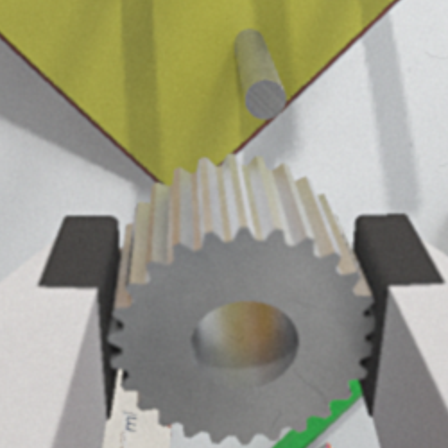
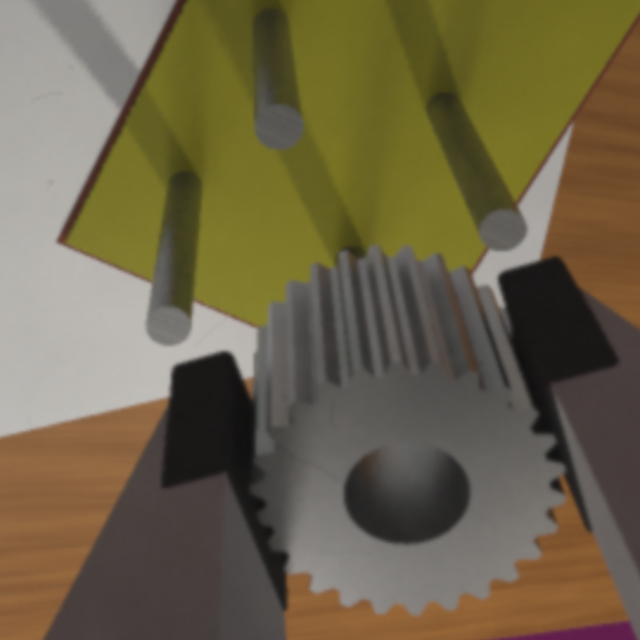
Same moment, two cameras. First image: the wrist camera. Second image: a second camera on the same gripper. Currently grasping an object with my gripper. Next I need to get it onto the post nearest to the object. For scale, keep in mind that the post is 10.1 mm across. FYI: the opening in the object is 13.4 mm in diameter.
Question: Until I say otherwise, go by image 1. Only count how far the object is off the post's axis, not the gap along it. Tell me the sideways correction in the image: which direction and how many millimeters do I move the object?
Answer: Right, 11 mm
